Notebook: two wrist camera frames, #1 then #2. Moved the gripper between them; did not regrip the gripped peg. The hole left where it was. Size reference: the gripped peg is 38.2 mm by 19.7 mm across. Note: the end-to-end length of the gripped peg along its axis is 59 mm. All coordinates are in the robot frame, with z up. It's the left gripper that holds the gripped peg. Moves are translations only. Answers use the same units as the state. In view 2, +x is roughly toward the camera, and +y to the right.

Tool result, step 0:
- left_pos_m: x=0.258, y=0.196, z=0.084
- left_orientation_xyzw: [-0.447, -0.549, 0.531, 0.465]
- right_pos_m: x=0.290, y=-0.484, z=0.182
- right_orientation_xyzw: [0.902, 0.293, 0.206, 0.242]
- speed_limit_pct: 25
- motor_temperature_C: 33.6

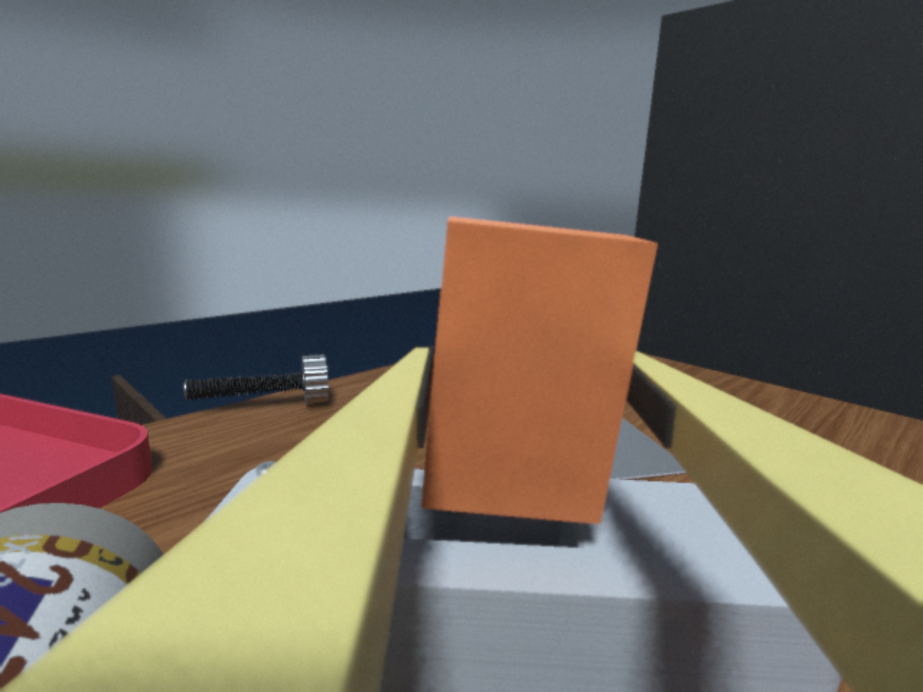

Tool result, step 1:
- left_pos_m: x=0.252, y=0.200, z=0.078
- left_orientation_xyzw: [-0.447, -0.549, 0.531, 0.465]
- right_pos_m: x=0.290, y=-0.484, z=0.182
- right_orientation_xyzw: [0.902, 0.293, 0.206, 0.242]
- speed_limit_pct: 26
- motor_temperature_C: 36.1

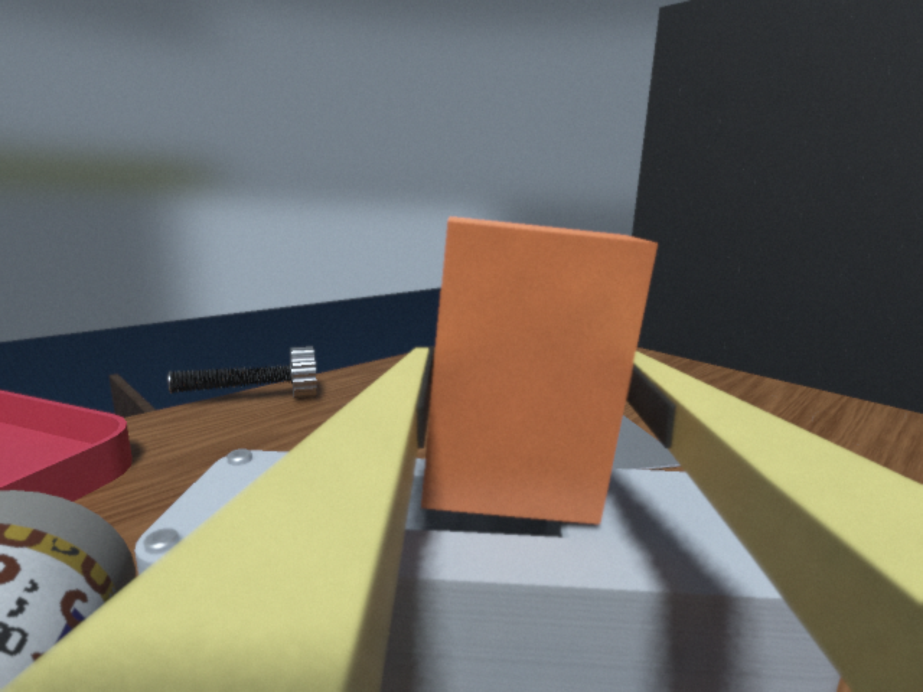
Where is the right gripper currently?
x=0.290, y=-0.484, z=0.182

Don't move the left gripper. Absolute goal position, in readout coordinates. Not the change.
x=0.252, y=0.200, z=0.078

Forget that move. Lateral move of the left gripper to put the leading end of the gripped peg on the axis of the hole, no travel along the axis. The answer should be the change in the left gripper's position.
x=0.001, y=-0.009, z=0.000

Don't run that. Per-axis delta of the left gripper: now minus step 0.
x=-0.006, y=0.004, z=-0.006
